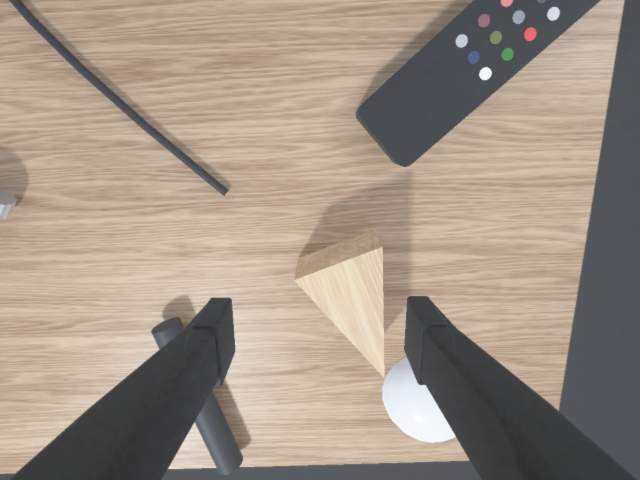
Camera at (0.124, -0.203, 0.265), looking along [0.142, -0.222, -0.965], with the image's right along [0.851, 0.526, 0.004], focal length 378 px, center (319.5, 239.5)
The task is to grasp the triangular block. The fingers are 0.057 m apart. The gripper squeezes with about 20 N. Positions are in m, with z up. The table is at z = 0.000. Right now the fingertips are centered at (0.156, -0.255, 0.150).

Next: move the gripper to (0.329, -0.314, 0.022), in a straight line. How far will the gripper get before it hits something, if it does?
About 0.202 m

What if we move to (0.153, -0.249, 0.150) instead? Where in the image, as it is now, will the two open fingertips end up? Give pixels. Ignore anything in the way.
(235, 307) and (408, 306)

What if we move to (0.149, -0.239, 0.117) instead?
(255, 247) and (395, 246)

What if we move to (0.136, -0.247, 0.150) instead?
(191, 277) and (369, 276)

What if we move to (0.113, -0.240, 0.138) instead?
(152, 215) and (318, 214)
